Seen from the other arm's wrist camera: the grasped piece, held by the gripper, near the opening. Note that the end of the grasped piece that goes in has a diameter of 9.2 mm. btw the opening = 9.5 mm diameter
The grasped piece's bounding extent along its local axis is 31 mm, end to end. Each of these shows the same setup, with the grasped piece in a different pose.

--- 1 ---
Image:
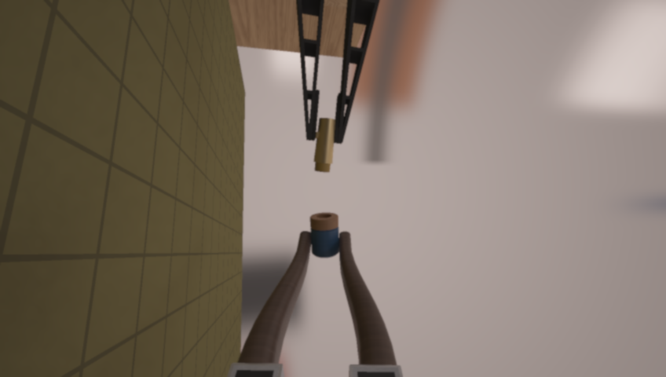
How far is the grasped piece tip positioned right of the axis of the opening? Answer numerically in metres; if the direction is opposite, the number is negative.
-0.0001

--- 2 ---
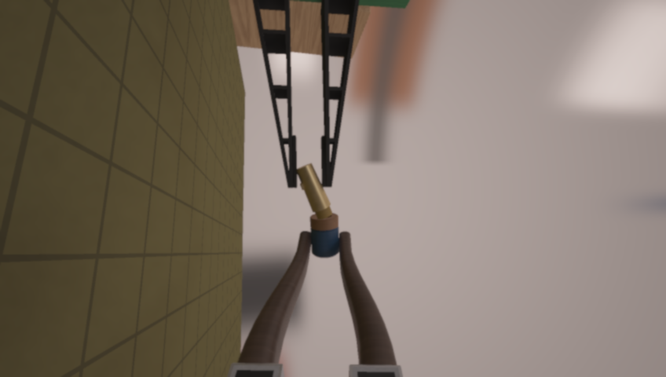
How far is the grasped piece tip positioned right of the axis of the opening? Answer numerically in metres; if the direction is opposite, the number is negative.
0.0007

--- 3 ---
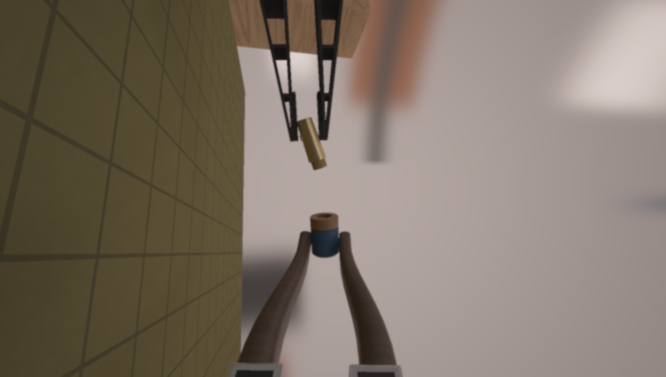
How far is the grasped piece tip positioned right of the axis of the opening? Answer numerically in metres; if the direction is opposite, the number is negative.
-0.0010

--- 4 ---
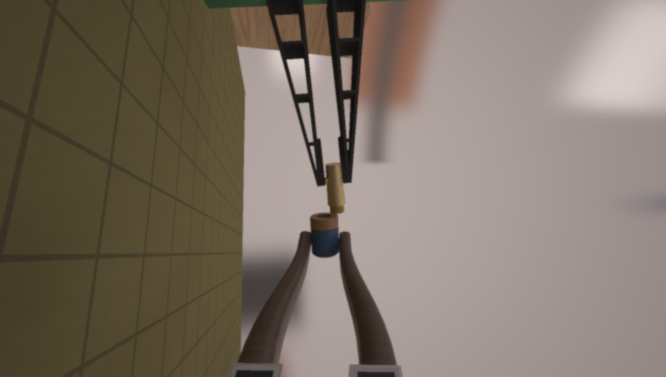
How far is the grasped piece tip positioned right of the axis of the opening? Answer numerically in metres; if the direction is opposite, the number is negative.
0.0083

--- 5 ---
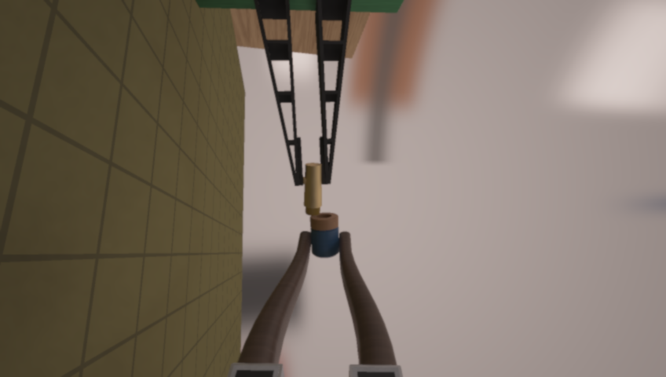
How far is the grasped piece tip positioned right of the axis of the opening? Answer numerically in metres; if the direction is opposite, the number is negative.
-0.0069

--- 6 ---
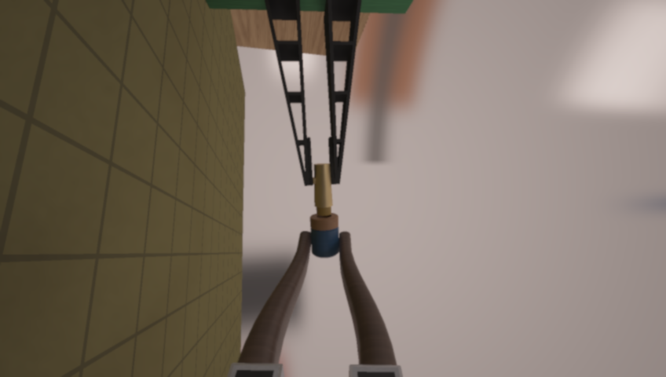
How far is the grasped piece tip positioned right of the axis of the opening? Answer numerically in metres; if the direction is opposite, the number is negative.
0.0000

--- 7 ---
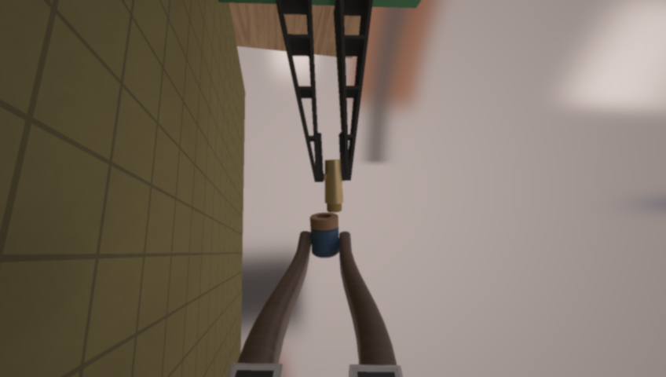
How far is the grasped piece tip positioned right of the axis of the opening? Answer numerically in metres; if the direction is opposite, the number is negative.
0.0064

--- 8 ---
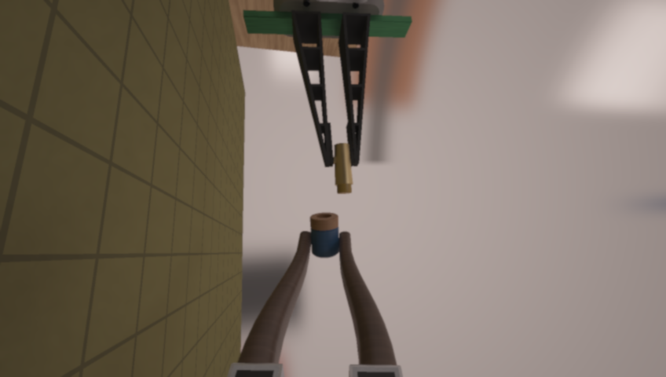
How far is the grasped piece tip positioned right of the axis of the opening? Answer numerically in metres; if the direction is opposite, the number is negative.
0.0131
